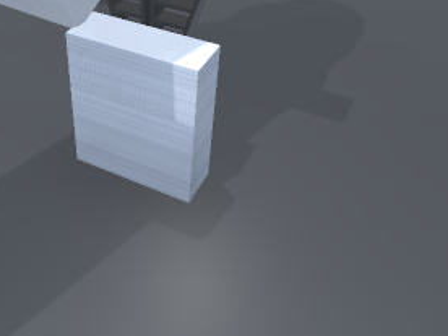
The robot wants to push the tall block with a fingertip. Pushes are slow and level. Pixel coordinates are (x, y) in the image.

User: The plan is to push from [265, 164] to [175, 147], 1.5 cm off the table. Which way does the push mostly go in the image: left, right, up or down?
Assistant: left

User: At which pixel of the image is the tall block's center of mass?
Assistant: [141, 107]

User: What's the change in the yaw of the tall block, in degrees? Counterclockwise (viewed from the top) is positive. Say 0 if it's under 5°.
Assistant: 0
